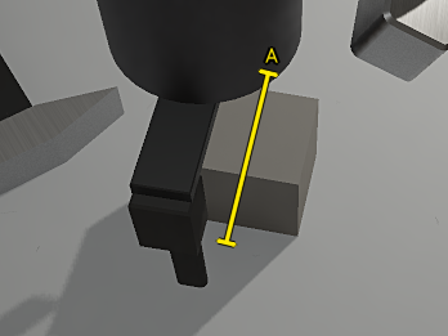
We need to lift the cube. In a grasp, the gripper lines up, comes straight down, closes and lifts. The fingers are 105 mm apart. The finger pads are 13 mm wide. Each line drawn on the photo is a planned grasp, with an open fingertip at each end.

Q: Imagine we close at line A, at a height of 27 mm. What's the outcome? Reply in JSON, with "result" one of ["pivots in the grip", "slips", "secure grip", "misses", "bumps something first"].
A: {"result": "secure grip"}
